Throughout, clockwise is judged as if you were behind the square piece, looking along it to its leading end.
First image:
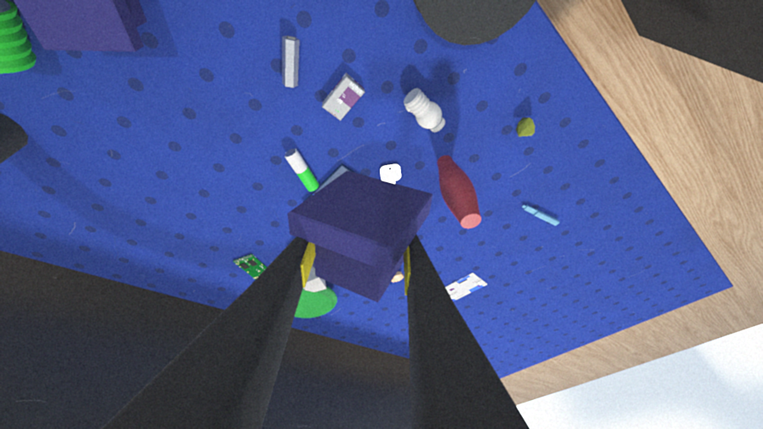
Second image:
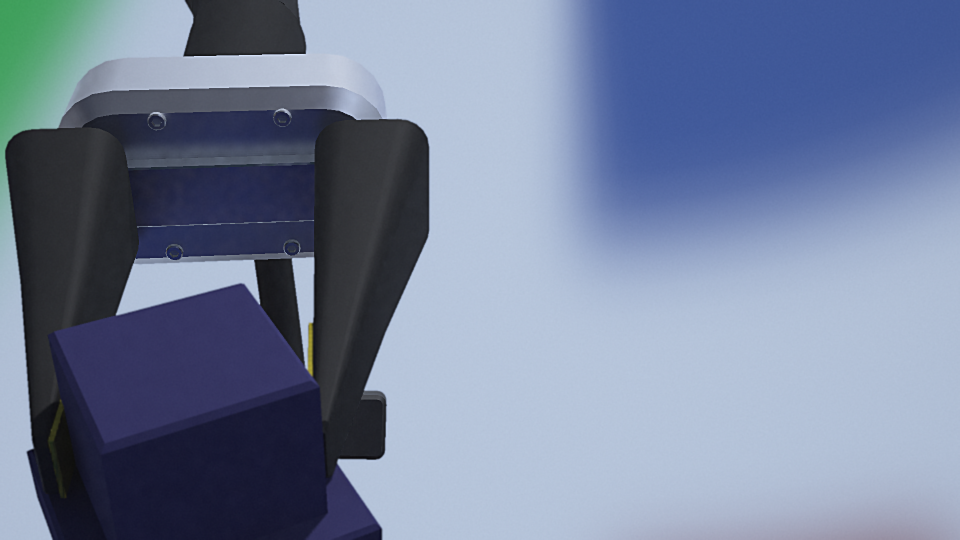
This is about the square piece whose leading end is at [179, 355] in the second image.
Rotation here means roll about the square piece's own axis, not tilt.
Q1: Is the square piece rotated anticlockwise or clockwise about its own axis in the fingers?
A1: Clockwise
